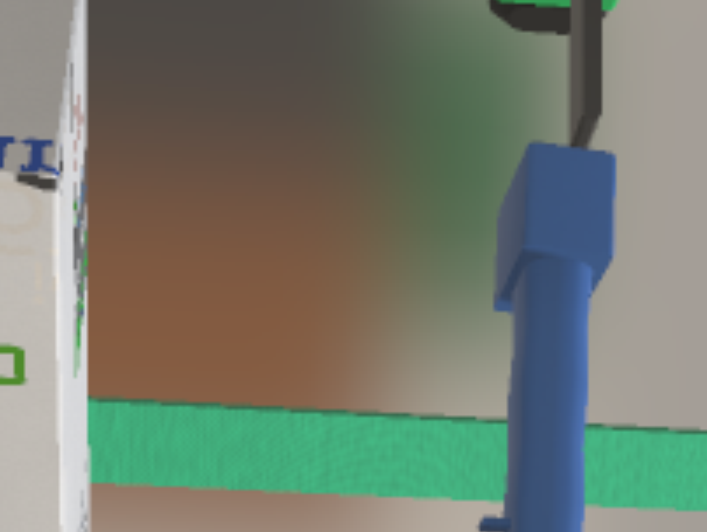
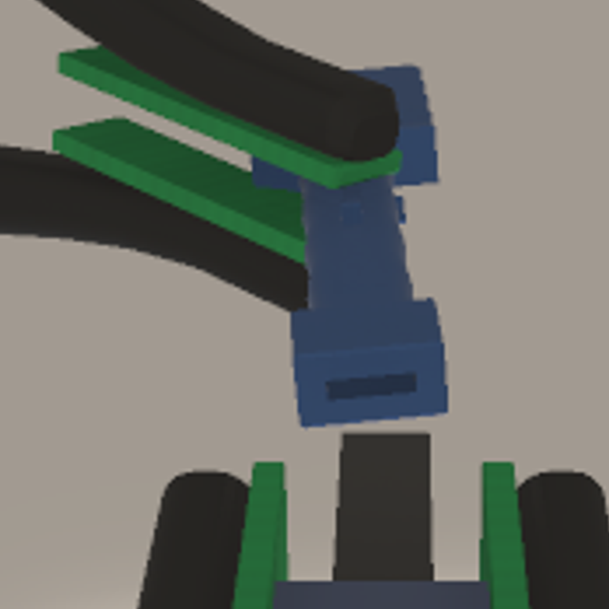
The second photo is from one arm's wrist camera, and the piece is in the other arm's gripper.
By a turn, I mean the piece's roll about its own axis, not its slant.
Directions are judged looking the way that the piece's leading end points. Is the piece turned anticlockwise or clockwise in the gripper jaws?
clockwise
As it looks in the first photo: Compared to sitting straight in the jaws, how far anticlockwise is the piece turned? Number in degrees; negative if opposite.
-12.6
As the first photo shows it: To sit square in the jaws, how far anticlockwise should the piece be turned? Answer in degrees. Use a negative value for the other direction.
12.6
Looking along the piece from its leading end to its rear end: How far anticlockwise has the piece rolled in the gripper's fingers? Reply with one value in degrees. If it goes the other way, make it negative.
12.6
